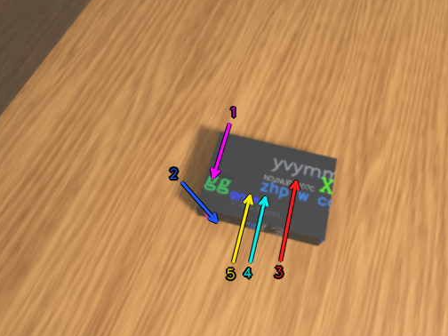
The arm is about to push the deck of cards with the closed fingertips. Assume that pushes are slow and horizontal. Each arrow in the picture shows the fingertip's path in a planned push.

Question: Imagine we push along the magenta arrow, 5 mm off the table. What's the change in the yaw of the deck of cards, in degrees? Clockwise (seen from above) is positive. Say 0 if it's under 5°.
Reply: -39
